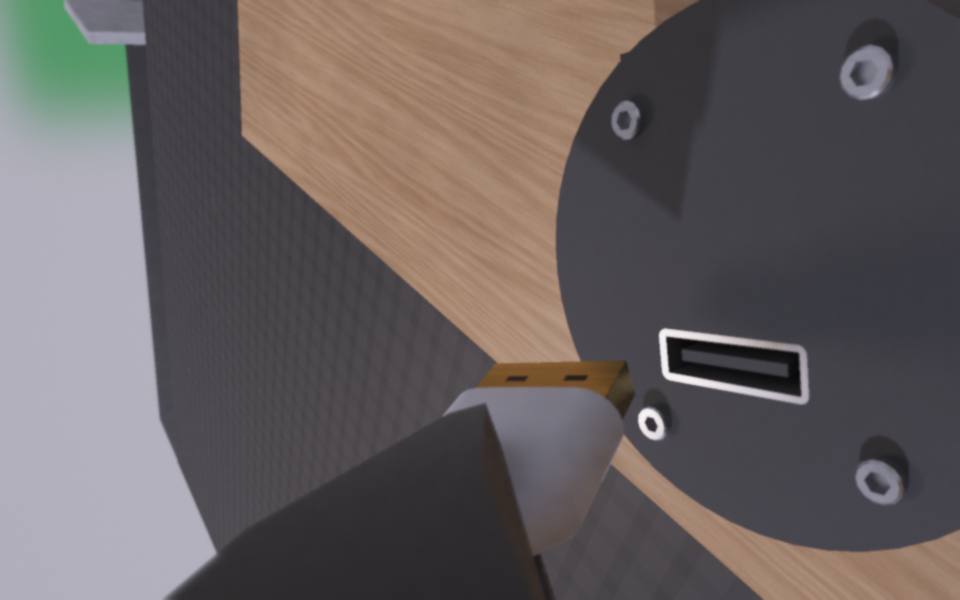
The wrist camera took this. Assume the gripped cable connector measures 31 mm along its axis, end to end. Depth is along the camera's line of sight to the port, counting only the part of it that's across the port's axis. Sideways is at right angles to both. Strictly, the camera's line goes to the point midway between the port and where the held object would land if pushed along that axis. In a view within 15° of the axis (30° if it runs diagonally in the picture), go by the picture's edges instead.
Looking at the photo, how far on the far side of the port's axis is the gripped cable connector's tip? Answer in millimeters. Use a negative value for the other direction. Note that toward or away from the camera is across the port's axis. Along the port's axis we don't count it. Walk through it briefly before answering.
Tip at (562, 377), port at (727, 363)
Gap along the axis ≈ 16.0 mm
Pushed straight in, it lands at (639, 350)
Its miss has a component of 75.9 px farther from the camera
Scale that way ≈ 5.34 px/mm
Offset = 75.9 / 5.34 = 14.2 mm
So: 14.2
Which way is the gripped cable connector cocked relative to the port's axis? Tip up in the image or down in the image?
Up
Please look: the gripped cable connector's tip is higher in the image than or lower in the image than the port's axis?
Higher
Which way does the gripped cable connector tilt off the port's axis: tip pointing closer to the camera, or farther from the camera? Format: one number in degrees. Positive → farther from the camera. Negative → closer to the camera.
15
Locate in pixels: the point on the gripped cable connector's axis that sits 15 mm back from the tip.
(518, 444)
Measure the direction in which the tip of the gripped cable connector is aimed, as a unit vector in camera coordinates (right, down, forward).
[0.46, -0.46, 0.76]
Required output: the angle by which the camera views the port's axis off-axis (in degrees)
38°
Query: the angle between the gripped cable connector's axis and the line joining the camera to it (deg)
41°
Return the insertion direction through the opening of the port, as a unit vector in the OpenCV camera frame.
[0.80, -0.20, 0.57]
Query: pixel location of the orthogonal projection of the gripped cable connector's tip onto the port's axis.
(649, 396)
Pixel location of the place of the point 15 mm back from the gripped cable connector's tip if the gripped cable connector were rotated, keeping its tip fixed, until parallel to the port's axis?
(477, 408)
